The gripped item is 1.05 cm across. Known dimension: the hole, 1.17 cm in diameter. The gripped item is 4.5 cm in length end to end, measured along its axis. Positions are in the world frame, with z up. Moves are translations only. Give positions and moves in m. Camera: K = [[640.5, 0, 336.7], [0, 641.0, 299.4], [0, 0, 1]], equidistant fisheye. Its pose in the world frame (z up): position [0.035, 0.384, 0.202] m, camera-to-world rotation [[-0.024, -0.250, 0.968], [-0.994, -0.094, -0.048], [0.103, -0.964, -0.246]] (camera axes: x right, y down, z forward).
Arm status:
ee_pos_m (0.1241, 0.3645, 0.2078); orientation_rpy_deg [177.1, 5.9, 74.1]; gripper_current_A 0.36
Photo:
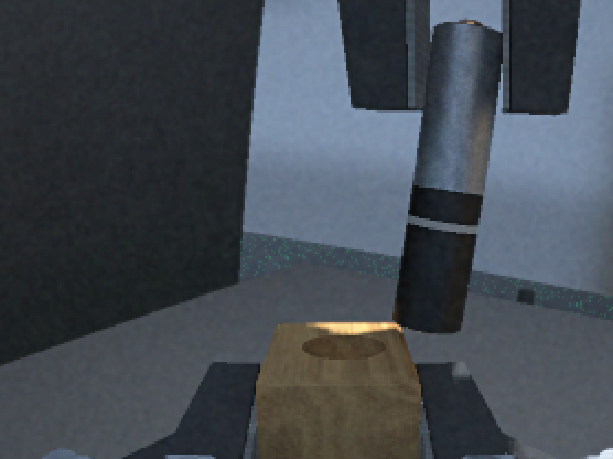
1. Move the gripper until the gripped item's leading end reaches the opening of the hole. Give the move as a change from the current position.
(-0.0060, 0.0124, -0.0025)
